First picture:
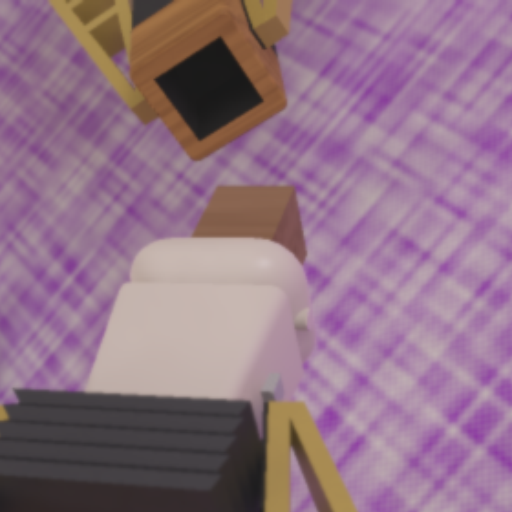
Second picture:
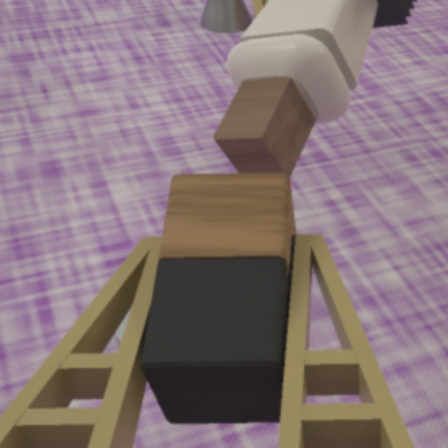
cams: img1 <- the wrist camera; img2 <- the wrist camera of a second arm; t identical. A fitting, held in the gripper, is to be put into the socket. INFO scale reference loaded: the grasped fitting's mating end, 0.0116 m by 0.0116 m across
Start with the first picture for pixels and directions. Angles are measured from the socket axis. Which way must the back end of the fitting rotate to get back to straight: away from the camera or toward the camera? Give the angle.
Toward the camera, 4°

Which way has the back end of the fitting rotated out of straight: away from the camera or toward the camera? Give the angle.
Away from the camera, 4°

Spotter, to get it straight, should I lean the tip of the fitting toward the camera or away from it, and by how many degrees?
Away from the camera, 4°

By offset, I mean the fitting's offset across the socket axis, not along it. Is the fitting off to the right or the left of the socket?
It's off to the right.

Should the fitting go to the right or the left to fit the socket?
It should go to the left.

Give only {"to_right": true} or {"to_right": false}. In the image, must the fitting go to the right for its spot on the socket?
{"to_right": false}

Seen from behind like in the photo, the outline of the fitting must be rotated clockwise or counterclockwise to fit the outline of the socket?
counterclockwise

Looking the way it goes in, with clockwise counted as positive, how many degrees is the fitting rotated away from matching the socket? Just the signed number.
+22

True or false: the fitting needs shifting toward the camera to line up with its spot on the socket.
True

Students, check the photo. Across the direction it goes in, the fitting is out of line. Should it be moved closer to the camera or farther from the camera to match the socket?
Closer

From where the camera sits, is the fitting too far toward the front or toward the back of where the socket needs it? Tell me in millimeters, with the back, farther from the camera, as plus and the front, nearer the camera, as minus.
+10 mm

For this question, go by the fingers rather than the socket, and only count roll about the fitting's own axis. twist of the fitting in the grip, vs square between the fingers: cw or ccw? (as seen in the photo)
ccw

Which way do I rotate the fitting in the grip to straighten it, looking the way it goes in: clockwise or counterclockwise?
clockwise

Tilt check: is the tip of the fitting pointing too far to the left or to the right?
right

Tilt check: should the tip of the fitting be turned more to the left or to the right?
left

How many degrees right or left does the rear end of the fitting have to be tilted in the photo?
19° right.
